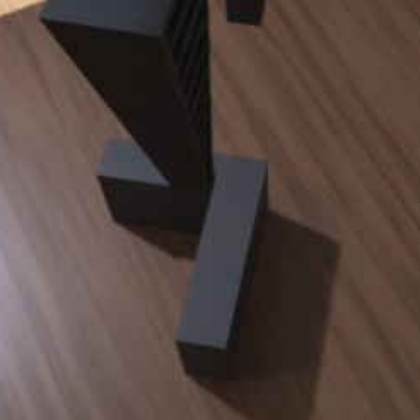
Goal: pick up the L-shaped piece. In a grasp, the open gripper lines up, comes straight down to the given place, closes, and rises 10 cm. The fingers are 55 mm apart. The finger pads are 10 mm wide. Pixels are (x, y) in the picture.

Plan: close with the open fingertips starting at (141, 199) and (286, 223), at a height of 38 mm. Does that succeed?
No.
